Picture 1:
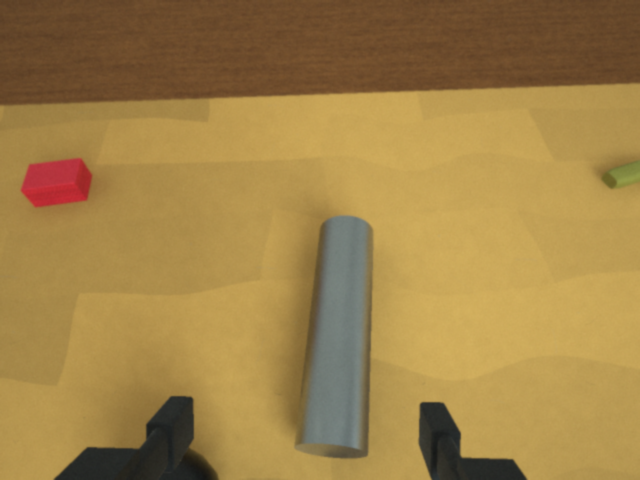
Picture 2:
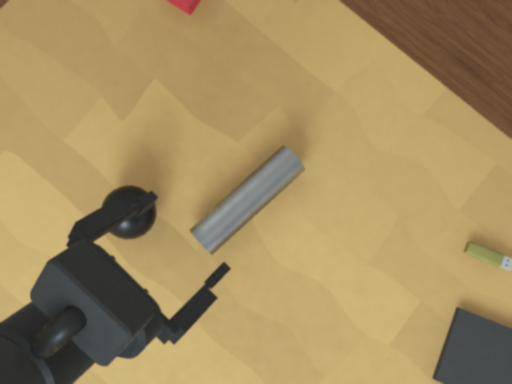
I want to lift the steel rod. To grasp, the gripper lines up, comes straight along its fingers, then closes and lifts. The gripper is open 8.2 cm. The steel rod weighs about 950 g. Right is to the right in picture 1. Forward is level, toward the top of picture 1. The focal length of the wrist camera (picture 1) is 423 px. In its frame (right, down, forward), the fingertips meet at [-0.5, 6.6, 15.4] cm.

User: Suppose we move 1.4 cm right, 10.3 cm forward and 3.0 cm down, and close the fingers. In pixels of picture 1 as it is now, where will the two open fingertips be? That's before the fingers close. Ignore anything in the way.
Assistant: [264, 238] and [410, 240]

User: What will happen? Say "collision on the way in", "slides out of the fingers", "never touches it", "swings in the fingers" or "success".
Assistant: never touches it

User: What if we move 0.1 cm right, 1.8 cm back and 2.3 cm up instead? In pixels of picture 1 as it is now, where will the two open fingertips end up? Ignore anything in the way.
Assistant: [164, 463] and [442, 471]
